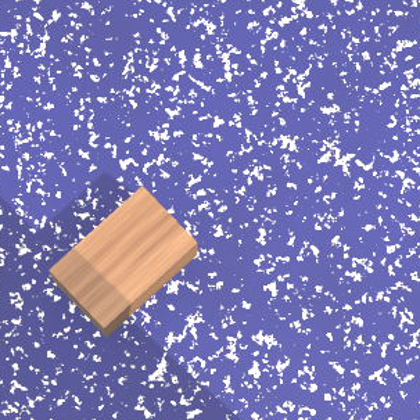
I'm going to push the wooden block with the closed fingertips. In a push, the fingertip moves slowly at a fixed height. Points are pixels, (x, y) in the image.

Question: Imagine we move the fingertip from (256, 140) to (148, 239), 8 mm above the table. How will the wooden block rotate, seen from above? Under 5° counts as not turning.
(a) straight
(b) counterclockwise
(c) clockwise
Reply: a
